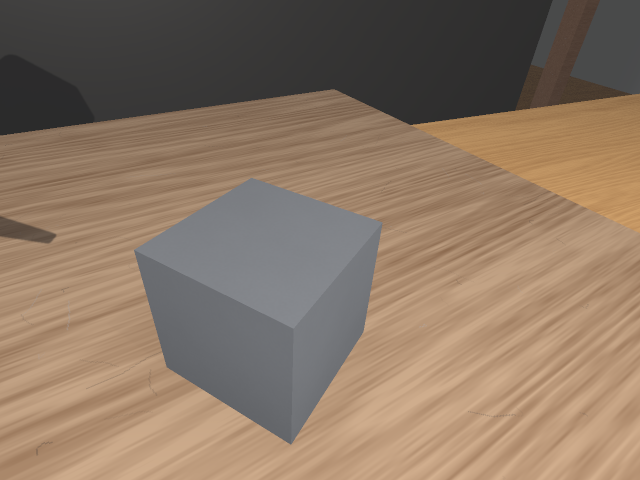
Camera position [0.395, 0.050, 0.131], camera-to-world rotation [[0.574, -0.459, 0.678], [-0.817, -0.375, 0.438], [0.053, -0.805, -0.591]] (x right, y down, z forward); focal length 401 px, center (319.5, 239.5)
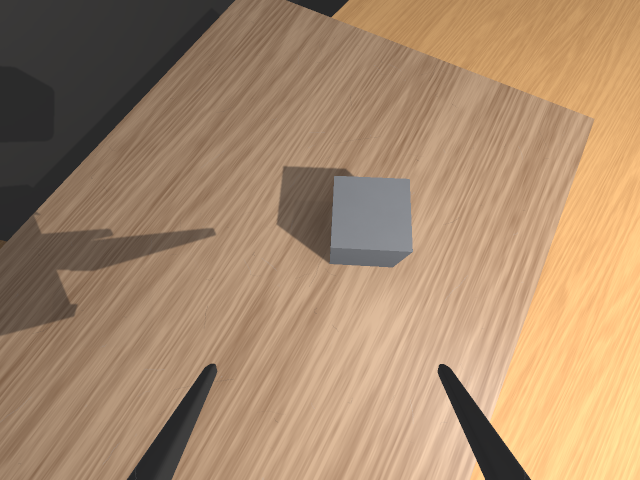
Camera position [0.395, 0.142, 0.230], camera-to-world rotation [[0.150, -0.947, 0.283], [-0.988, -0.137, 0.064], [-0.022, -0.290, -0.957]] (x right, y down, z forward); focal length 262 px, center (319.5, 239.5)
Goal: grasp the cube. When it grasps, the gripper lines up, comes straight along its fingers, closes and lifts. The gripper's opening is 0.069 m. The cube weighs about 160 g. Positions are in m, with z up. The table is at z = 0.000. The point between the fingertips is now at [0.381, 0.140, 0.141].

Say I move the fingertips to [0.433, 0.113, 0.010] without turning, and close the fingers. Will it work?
No.

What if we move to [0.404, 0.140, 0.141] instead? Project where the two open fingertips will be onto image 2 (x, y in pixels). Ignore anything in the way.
[234, 293] and [439, 292]

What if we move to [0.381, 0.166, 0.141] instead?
[137, 354] and [352, 354]

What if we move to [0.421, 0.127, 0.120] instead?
[288, 264] and [450, 263]

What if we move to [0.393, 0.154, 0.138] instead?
[188, 319] and [391, 319]
